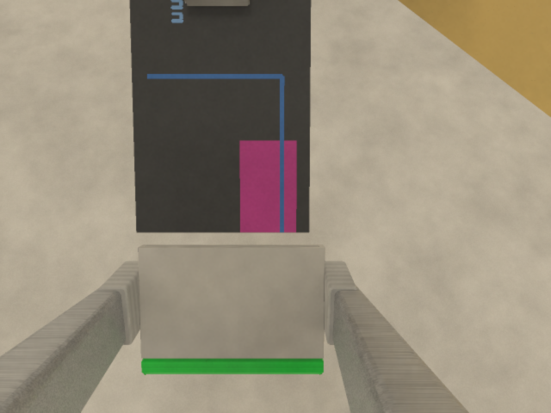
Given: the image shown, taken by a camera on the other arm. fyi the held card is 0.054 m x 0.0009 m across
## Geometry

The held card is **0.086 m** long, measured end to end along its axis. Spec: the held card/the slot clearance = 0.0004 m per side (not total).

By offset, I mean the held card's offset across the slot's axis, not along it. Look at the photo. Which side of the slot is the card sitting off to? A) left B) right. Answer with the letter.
A
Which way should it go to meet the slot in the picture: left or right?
Right
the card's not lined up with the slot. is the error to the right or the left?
to the left
